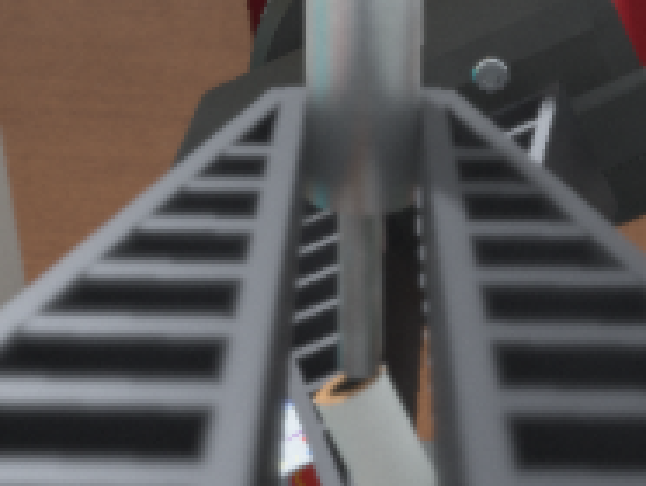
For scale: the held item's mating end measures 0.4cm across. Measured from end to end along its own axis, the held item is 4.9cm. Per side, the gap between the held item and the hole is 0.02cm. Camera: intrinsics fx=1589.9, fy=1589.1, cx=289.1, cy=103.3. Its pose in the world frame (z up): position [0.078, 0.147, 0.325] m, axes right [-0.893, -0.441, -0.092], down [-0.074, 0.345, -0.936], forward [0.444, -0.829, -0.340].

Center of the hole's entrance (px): [349, 384]
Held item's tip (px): [359, 373]
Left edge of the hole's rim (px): [328, 395]
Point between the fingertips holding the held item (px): [362, 130]
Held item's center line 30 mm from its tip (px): [363, 65]
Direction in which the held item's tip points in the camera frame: [0.00, 0.95, 0.32]
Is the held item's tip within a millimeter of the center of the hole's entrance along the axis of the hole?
Yes
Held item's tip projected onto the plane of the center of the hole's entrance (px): [362, 380]
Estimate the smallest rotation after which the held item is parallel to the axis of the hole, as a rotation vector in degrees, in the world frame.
[-3, 27, 1]
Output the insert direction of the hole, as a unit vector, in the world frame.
[-0.38, 0.00, -0.92]
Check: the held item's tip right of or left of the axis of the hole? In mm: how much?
Right, 1.3 mm
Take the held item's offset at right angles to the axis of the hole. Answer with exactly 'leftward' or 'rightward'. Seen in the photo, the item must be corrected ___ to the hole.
leftward
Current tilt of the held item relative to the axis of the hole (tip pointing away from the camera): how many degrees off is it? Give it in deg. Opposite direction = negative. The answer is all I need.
13
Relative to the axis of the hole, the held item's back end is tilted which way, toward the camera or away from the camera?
Toward
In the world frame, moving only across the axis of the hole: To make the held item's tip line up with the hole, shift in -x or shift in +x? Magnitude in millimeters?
+x, 1.3 mm
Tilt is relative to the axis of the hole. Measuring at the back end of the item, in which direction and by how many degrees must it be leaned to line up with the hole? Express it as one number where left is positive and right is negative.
+23°
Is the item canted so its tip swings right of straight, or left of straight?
Left
